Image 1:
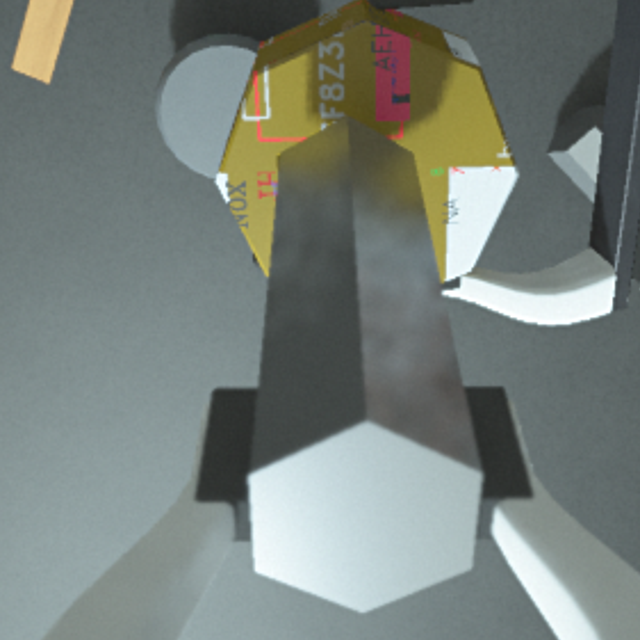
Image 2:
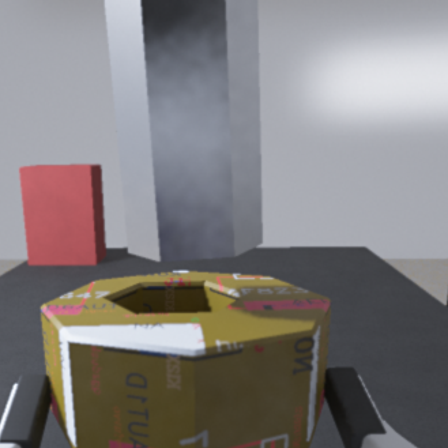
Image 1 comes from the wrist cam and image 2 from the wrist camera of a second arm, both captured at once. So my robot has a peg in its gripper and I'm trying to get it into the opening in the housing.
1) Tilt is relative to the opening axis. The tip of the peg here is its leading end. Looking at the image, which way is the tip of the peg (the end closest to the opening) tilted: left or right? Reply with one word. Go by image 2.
right
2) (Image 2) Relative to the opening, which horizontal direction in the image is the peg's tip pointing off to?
Right
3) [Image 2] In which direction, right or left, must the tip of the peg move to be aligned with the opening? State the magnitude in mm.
5.5 mm left
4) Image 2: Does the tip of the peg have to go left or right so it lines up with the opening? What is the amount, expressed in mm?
5.5 mm left
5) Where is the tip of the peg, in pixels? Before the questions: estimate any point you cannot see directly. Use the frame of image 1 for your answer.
x=346, y=187
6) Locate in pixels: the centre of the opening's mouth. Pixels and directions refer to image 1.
x=345, y=190
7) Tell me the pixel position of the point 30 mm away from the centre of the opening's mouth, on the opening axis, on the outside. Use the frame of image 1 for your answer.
x=348, y=242
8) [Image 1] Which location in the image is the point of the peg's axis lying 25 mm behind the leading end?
x=349, y=238
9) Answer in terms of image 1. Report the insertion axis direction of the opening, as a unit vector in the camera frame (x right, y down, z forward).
[-0.01, -0.49, 0.87]
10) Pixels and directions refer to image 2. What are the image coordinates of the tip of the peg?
x=195, y=248
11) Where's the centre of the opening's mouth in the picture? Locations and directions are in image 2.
x=174, y=295
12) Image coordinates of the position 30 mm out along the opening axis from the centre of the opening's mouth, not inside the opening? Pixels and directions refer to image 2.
x=172, y=176
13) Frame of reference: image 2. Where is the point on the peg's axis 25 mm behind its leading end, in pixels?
x=189, y=144
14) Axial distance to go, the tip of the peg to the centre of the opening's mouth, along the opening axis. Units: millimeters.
12.4 mm
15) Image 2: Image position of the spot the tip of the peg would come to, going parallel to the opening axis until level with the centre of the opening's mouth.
x=195, y=295
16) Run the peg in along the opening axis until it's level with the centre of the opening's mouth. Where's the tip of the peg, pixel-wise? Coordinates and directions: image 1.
x=345, y=168
